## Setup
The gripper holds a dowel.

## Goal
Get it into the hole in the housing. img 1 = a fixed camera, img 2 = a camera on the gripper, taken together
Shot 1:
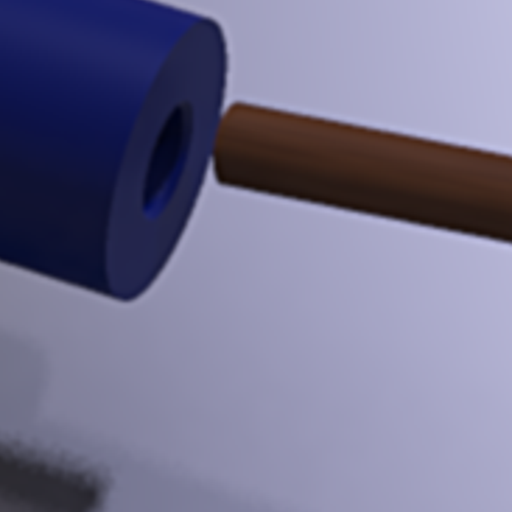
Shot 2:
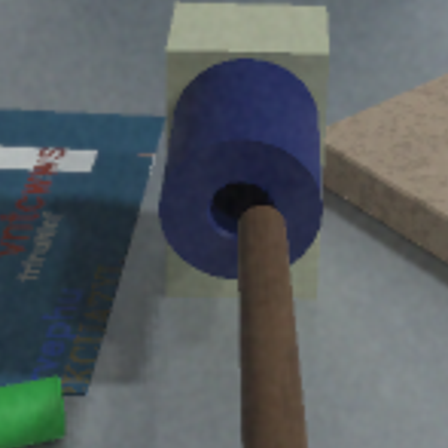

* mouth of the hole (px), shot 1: (168, 160)
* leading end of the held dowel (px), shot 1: (230, 143)
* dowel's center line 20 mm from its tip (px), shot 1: (460, 189)
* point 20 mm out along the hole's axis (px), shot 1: (398, 233)
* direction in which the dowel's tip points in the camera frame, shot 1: [-0.93, -0.19, 0.31]
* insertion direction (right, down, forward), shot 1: [-0.93, -0.29, 0.20]
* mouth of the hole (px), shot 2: (241, 211)
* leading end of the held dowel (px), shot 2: (261, 227)
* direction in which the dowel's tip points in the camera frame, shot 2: [-0.11, -0.23, 0.97]
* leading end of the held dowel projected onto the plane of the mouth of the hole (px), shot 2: (262, 211)
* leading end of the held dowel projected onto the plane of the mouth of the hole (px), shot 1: (183, 128)
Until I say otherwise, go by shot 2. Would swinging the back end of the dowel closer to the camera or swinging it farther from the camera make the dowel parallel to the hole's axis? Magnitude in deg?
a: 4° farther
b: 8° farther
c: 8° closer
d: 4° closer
b
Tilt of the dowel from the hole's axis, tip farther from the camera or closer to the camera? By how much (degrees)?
farther, 8°
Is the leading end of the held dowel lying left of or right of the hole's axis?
right
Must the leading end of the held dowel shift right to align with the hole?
no
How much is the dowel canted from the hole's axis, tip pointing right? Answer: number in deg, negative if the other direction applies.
-2
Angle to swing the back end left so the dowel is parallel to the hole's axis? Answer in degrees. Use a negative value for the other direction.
2
